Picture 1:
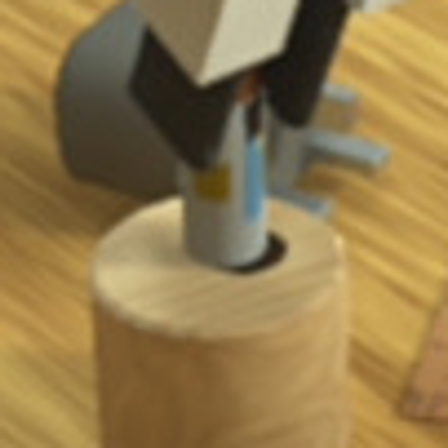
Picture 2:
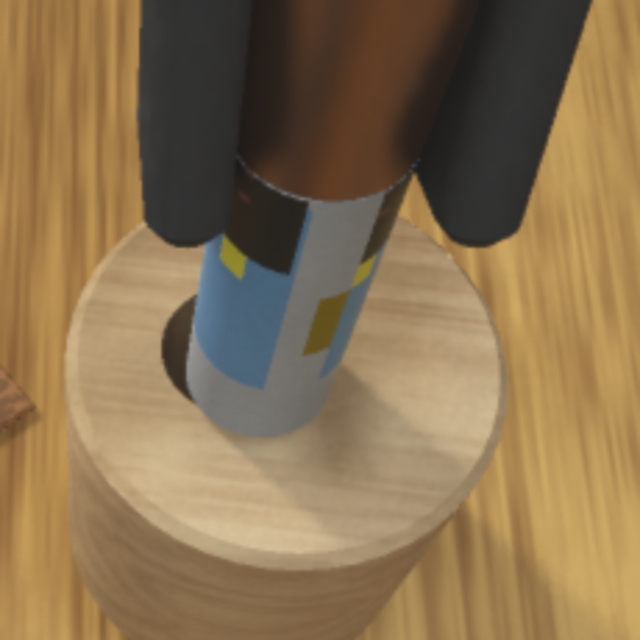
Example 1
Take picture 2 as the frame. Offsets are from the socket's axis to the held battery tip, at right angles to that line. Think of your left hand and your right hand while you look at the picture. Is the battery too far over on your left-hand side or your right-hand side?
It's too far over on the right-hand side.
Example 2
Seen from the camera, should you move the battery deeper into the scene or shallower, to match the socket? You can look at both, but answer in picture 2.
Deeper
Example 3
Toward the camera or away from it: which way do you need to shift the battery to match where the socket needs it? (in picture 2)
Away
